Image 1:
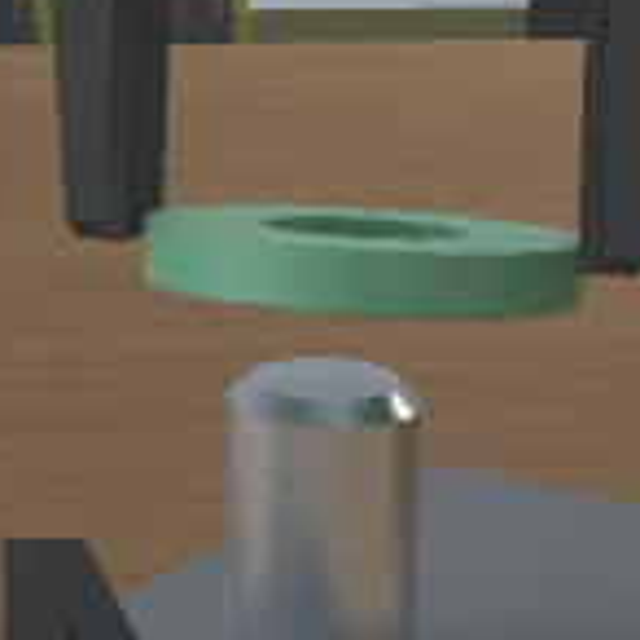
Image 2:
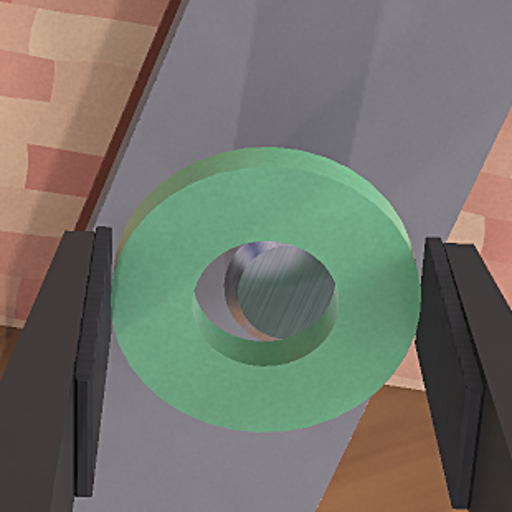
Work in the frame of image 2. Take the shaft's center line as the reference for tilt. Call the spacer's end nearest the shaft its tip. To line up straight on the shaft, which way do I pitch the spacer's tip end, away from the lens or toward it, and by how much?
Away from the lens, 8°
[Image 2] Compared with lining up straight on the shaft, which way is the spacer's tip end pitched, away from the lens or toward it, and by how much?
Toward the lens, 8°
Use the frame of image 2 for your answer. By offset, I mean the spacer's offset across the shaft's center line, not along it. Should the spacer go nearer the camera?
No
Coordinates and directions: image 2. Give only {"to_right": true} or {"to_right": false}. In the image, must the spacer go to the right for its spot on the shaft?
{"to_right": true}
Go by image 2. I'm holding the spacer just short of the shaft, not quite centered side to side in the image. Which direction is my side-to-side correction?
Rightward.
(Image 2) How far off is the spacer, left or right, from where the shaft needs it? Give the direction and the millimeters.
3.3 mm left
